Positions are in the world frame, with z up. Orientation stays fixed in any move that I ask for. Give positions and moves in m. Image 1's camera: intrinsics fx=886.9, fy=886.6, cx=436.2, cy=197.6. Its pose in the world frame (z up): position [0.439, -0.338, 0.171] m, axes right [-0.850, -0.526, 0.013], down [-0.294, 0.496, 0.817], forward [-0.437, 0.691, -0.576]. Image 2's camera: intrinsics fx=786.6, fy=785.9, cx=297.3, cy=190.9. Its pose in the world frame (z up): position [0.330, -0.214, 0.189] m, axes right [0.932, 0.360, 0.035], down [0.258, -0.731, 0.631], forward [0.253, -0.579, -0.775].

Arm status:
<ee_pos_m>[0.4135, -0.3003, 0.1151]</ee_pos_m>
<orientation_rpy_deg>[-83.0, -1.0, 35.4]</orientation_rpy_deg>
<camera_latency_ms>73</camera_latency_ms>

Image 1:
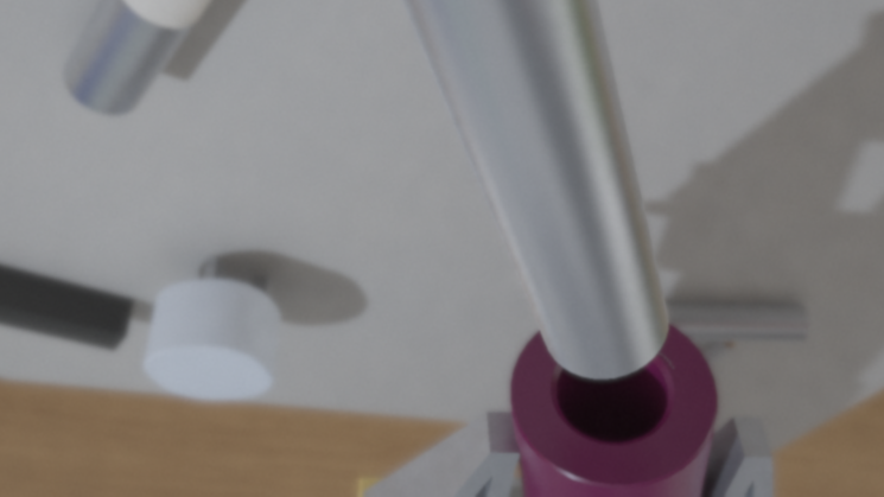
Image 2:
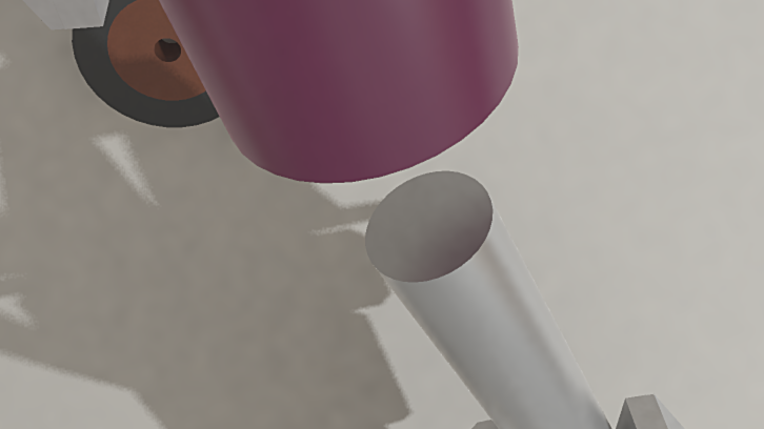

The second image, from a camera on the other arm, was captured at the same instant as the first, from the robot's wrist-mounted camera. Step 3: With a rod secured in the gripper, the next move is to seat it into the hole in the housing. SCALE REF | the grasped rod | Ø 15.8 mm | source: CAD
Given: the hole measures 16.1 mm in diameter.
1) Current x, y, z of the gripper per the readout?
[0.4135, -0.3003, 0.1151]
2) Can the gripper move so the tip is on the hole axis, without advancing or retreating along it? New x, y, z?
[0.4121, -0.3010, 0.1122]
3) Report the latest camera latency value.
73 ms
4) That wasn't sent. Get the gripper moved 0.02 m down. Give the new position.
[0.4135, -0.3003, 0.0951]
